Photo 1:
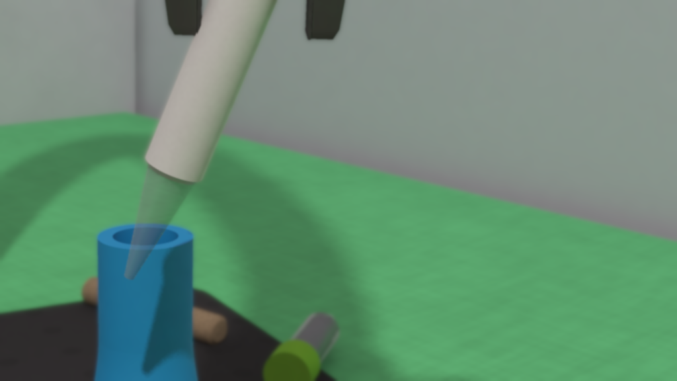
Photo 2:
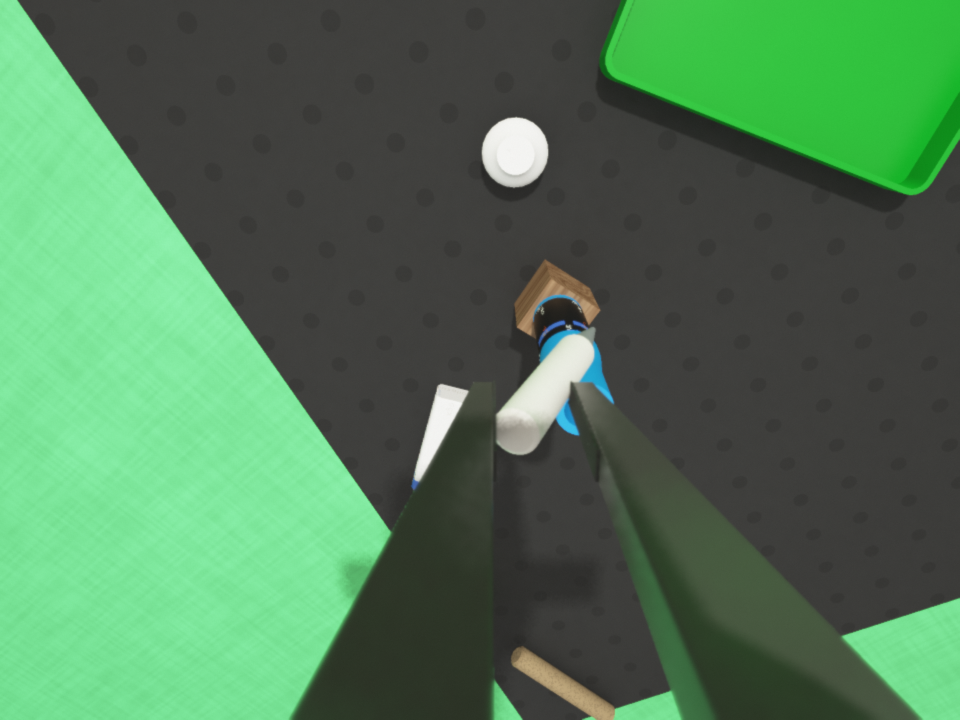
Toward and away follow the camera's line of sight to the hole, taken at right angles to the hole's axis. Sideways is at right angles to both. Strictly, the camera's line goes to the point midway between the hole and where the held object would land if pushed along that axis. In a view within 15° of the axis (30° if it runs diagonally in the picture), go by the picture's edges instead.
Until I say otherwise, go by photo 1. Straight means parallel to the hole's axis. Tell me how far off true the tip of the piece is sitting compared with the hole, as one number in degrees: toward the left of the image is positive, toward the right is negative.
21°
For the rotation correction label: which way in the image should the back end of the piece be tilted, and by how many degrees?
Left, 21°
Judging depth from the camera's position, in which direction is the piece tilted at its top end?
Toward the camera's position
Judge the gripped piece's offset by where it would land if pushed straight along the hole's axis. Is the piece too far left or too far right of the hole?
left
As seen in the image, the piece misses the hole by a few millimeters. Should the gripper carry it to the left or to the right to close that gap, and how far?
To the right, 3 mm
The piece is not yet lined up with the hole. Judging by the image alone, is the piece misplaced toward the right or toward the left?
Toward the left
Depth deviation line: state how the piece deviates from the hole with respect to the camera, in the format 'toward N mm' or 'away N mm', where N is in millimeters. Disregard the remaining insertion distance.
toward 27 mm
